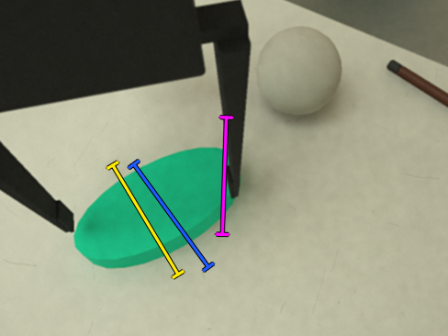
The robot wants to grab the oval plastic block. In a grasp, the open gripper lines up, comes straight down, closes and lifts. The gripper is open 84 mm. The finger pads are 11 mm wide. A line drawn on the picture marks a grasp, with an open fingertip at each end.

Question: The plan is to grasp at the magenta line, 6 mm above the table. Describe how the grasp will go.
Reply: It slips out as the fingers close.
